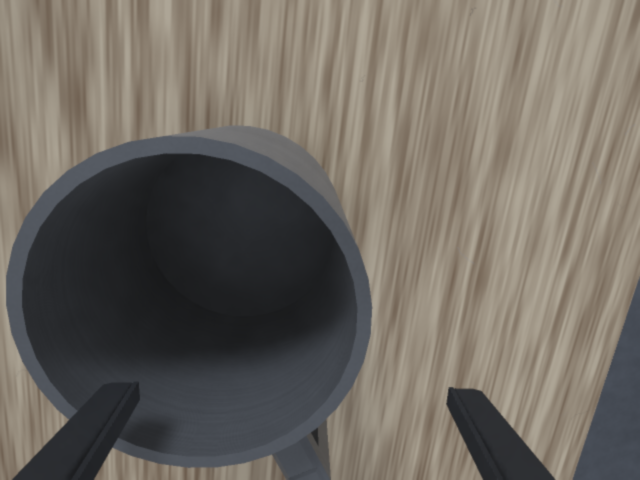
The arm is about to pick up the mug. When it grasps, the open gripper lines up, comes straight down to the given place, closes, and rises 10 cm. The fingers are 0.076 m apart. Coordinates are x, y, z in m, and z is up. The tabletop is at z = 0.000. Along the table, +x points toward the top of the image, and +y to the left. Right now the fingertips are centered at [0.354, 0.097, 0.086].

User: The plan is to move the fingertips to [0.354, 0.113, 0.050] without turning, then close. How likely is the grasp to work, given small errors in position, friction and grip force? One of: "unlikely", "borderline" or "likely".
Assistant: unlikely

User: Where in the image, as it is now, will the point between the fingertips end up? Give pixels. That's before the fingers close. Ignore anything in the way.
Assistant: [245, 329]
